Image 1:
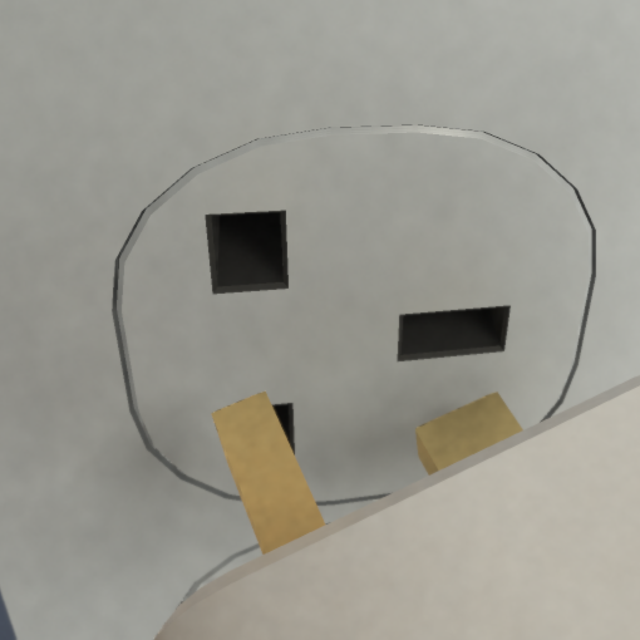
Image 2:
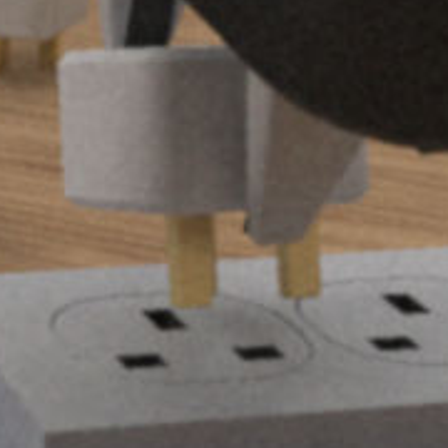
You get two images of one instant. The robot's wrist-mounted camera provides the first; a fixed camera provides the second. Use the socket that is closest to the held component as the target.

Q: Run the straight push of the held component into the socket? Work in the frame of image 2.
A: No. Tilt the held component's rear end 7° right and 15° toward the camera, pivoting on its tip. Roll it 7° clockwise, as seen from its rear end. Shift the held component 6 mm left and 3 mm toward the camera. Then push it straight in.
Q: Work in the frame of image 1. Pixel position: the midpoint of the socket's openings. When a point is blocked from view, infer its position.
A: [368, 341]
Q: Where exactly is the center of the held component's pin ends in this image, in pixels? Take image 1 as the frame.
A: [377, 456]
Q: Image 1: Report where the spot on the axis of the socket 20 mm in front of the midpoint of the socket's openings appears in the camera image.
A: [395, 542]
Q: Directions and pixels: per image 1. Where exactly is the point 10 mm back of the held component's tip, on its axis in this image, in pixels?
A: [425, 549]
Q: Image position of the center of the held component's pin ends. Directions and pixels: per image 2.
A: [218, 297]
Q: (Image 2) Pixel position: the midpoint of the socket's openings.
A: [180, 335]
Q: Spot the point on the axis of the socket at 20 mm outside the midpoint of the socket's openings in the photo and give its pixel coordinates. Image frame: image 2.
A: [187, 231]
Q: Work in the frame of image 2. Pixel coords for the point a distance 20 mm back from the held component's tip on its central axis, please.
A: [213, 186]
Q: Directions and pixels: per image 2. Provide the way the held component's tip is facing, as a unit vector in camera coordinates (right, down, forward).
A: [0.04, 1.00, -0.04]
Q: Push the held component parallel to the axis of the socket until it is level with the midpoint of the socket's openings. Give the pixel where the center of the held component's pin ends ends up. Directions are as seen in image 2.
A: [215, 332]
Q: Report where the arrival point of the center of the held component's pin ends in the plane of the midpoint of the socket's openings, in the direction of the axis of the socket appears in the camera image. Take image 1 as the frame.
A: [369, 394]
